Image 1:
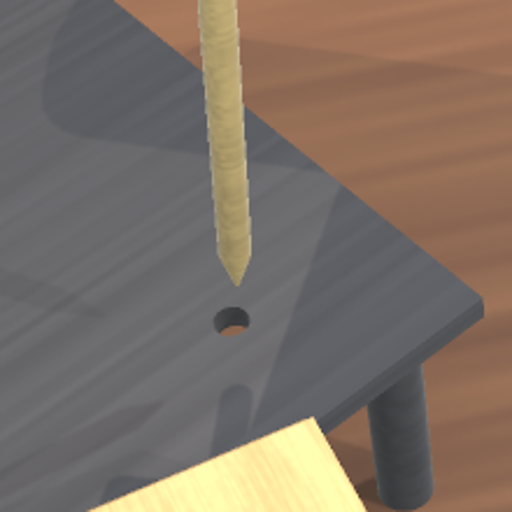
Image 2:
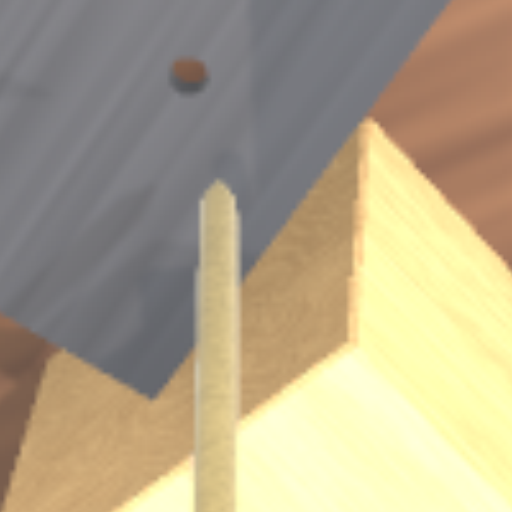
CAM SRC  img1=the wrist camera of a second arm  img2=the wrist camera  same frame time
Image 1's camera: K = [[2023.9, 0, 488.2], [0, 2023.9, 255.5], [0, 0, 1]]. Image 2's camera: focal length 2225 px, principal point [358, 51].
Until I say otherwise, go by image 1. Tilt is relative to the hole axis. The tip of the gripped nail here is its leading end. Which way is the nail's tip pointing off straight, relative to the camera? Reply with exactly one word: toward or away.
away
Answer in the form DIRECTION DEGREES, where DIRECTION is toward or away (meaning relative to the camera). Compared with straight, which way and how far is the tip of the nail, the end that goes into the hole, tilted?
away 2
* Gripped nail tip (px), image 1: [237, 284]
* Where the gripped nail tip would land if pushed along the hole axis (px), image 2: [230, 123]
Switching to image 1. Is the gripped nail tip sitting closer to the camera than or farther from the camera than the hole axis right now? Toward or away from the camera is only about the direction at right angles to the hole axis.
Closer
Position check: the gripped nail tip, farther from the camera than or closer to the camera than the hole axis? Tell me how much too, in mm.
Closer, 5 mm
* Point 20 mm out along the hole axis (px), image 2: [156, 204]
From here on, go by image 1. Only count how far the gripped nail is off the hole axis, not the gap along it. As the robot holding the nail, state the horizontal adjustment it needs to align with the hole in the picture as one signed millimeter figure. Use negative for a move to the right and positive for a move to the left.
+1 mm
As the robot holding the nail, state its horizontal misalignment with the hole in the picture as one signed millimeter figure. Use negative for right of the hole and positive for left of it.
-1 mm
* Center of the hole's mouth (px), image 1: [231, 321]
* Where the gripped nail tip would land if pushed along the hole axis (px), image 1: [252, 363]
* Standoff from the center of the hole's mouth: 9 mm
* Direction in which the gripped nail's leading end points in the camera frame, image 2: [-0.05, -0.38, 0.92]
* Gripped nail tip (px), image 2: [218, 181]
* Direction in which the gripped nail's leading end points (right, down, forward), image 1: [-0.05, 0.65, 0.76]
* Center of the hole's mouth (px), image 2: [188, 76]
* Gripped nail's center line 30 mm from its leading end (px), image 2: [216, 417]
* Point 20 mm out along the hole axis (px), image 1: [194, 143]
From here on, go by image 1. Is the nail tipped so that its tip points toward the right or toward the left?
Its tip points toward the left.
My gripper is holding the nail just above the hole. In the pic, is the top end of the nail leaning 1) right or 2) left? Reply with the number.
1
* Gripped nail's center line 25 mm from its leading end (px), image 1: [219, 35]
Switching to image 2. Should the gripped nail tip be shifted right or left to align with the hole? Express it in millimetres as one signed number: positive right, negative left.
-4
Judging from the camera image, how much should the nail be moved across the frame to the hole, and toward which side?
4 mm toward the left
